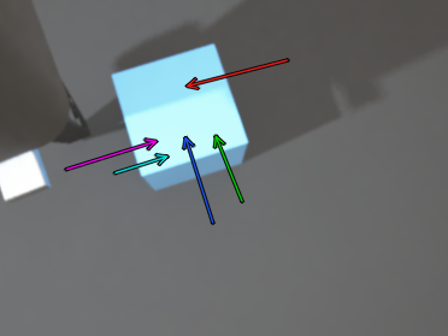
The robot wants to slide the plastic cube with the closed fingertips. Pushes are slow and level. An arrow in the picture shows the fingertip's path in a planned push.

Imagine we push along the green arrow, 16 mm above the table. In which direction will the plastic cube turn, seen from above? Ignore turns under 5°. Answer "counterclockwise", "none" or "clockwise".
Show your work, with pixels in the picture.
The push goes from (242, 201) to (215, 136).
In the picture, it goes mostly up.
The center of mass is at (182, 123). Projected to the push's height, it's at (183, 127).
The push's line passes right of the center of mass.
Pushing up, right of the center of mass, turns it counterclockwise.
Answer: counterclockwise
